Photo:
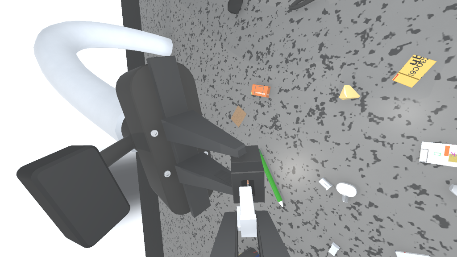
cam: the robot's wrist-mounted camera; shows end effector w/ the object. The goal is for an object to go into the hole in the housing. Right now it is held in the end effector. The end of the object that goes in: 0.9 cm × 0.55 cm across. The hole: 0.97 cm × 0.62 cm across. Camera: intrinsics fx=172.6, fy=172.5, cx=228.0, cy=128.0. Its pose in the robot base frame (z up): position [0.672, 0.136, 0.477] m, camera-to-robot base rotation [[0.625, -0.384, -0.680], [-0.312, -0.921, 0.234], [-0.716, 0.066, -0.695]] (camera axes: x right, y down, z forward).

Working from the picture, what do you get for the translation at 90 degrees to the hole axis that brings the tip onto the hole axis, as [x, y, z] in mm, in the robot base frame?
[2.2, 1.4, -0.3]
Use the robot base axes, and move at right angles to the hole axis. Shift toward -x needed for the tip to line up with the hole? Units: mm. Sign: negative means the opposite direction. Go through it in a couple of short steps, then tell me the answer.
Move to the right ≈ 1.4 mm, along [0.71, -0.24, -0.67]
Move away from the viewer ≈ -2.2 mm, along [-0.55, -0.79, -0.29]
x: 1.4 × 0.71 + -2.2 × -0.55 = 2.2 mm
So: -2.2
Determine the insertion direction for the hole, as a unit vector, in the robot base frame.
[-0.45, 0.57, -0.69]
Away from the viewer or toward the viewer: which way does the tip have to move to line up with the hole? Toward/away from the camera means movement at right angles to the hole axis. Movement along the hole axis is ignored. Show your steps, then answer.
Tip at [245, 193], hole at [248, 188]
Gap along the axis ≈ 0.5 mm
Pushed straight in, it lands at [245, 192]
Its miss has a component of 3.7 px away from the viewer
Scale that way ≈ 1.68 px/mm
Offset = 3.7 / 1.68 = 2.2 mm
So: Toward
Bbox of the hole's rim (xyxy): [240, 179, 255, 196]
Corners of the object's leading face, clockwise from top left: [239, 186], [251, 185], [251, 199], [240, 200]
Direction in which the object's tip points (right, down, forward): [0.02, -0.46, 0.89]
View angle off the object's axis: 48°
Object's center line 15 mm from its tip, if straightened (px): [247, 222]
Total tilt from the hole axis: 4°
